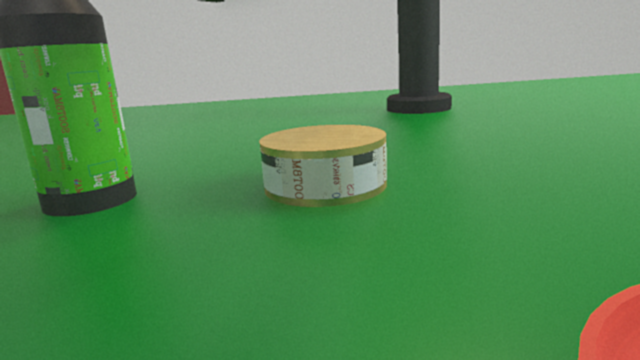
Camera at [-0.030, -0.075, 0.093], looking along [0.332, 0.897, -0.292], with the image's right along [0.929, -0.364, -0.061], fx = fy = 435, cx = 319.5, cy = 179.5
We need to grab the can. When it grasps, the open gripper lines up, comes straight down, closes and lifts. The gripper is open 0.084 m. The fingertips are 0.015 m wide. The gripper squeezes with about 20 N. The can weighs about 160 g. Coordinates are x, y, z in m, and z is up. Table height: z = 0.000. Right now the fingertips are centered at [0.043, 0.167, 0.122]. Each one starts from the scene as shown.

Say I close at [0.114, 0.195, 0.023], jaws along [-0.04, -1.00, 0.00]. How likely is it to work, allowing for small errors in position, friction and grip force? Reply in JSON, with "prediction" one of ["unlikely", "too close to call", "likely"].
{"prediction": "unlikely"}

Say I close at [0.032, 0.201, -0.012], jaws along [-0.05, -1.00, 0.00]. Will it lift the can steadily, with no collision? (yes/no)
no

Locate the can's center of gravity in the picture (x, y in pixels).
[323, 161]
